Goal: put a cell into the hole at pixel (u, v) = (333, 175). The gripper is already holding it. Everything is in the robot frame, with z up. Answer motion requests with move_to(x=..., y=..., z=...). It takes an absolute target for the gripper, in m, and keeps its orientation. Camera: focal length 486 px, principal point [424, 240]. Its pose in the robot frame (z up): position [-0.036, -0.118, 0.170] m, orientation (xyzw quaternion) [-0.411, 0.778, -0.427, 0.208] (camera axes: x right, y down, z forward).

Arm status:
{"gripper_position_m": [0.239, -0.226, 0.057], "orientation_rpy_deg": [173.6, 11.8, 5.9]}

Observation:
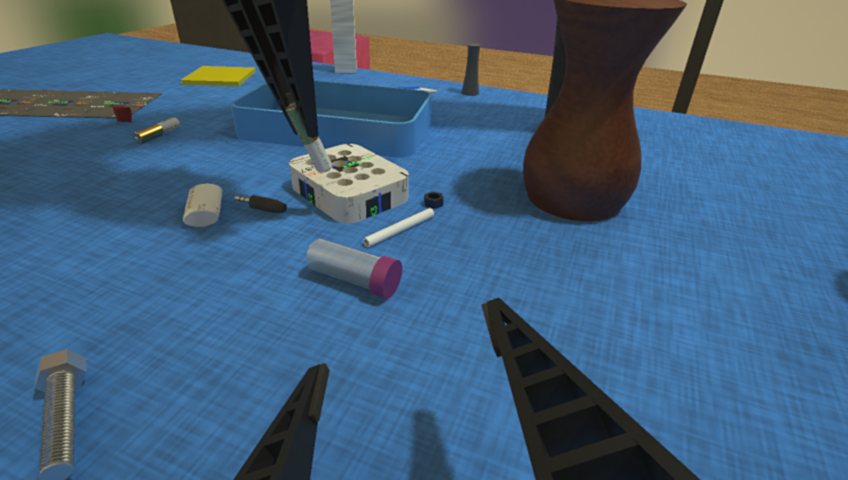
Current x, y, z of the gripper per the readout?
[0.239, -0.226, 0.057]

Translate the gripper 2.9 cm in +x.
move_to(x=0.268, y=-0.226, z=0.057)

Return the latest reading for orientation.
[173.6, 11.8, 5.9]
